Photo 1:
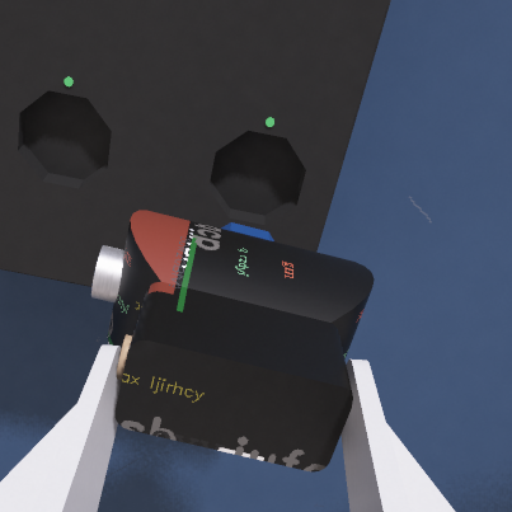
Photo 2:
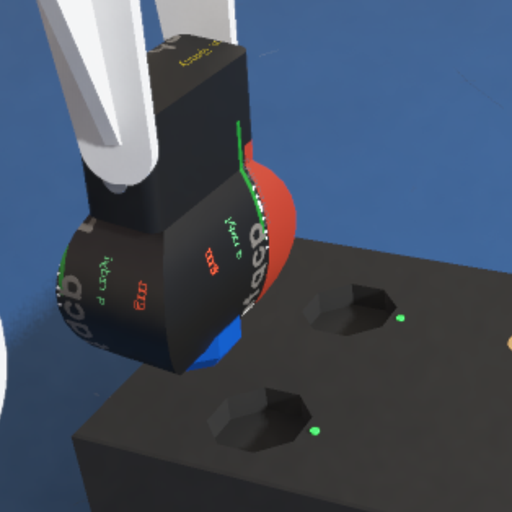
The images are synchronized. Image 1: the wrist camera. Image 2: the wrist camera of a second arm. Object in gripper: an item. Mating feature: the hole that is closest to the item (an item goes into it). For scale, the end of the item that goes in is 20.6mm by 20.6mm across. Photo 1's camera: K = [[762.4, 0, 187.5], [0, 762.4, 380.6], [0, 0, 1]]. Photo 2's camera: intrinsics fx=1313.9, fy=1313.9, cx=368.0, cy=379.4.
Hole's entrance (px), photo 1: (256,179)
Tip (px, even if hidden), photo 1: (238,263)
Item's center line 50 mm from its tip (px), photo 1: (233,368)
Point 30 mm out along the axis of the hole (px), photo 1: (255,230)
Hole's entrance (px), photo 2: (259,419)
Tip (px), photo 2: (191,348)
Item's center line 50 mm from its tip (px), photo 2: (169,139)
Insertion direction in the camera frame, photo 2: [0.08, 0.81, 0.59]
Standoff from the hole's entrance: 15 mm
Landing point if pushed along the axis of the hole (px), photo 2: (201,403)
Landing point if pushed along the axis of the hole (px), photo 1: (239,237)

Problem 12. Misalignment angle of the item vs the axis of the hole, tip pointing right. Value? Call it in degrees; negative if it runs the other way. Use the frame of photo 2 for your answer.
-4

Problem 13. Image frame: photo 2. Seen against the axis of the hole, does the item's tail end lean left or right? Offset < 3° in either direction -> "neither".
Right

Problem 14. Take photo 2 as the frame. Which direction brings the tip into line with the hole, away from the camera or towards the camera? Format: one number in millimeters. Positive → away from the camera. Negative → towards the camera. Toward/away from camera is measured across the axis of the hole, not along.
-9

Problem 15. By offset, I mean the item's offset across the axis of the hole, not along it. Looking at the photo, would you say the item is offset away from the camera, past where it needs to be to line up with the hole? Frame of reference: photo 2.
Yes

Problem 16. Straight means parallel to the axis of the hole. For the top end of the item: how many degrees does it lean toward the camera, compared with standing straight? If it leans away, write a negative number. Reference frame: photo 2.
+2°

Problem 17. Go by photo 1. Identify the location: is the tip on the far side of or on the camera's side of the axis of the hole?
Far side

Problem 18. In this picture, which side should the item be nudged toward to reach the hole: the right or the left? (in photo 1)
It should be nudged toward the right.

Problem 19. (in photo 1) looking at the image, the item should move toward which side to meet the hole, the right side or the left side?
the right side
